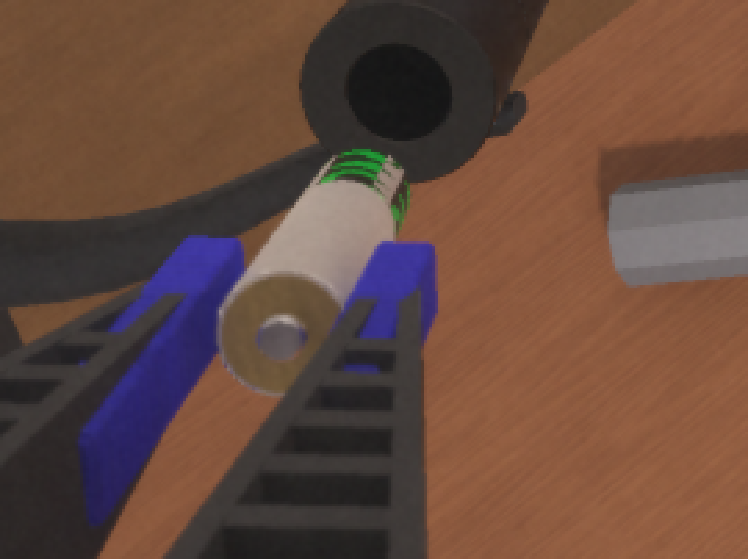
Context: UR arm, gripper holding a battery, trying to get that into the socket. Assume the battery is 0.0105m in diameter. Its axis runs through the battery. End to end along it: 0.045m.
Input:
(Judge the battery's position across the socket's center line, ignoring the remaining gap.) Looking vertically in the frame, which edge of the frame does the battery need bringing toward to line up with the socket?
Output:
The top edge

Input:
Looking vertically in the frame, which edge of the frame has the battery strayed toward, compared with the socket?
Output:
The bottom edge

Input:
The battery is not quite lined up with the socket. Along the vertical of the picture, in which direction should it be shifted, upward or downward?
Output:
Upward

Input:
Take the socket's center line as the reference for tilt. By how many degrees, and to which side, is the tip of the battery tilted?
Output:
7° to the left

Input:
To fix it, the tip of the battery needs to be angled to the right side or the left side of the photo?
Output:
It needs to be angled to the right side.

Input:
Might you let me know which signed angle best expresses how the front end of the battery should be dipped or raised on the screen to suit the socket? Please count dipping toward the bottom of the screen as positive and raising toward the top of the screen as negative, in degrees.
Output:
-10°

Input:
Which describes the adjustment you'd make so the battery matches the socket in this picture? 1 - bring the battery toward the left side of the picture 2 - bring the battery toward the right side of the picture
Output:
1

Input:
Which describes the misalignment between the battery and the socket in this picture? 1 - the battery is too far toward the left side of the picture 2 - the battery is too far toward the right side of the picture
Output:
2
